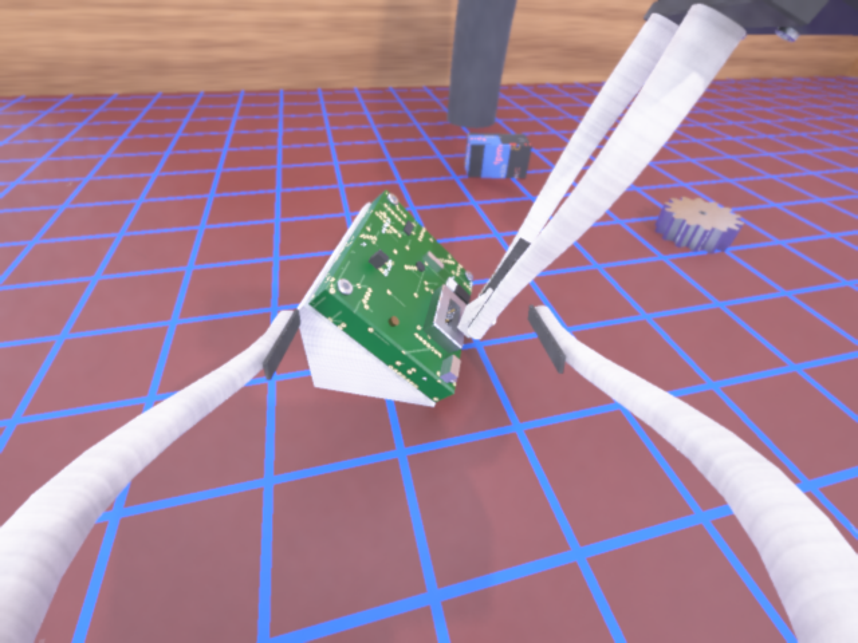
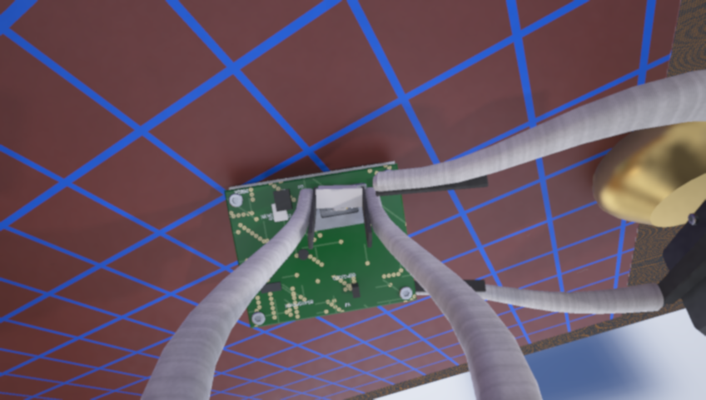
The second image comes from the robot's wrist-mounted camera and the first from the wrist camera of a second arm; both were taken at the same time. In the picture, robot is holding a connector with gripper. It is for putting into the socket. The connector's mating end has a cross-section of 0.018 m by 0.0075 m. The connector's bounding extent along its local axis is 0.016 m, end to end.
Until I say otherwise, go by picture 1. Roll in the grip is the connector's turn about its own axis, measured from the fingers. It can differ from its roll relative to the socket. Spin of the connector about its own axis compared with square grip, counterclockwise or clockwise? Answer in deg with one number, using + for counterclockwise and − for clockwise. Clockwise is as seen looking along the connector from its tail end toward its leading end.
0
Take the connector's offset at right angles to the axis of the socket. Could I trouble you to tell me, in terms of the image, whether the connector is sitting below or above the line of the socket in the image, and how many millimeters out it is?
Below, 6.1 mm
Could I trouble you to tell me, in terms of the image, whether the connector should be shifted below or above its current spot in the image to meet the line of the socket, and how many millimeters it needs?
Above, 6.1 mm
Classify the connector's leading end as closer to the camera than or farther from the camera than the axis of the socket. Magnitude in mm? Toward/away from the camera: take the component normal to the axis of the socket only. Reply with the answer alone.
Farther, 3.1 mm
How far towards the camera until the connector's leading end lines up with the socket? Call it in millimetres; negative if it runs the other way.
3.1
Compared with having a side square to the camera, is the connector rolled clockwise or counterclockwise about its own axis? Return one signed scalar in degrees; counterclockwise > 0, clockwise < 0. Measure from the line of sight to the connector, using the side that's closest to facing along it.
22
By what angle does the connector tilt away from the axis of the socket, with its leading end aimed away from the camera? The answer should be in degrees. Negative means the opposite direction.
3
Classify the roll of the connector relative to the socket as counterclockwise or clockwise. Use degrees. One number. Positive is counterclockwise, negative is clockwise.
-8
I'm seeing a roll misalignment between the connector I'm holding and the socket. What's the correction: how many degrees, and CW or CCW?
8° CCW
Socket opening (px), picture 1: [453, 314]
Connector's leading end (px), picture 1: [467, 321]
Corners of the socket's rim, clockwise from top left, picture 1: [450, 297], [461, 307], [456, 333], [444, 322]
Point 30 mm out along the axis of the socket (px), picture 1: [505, 283]
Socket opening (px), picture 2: [338, 207]
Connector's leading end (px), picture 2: [337, 193]
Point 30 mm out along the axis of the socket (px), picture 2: [340, 215]
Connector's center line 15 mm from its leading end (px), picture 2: [339, 198]
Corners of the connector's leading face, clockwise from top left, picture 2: [318, 185], [356, 185], [356, 200], [318, 201]
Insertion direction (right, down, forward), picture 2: [-0.05, -0.09, 0.99]
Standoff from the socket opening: 2.9 mm
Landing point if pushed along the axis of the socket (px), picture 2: [337, 193]
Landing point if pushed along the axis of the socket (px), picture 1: [462, 324]
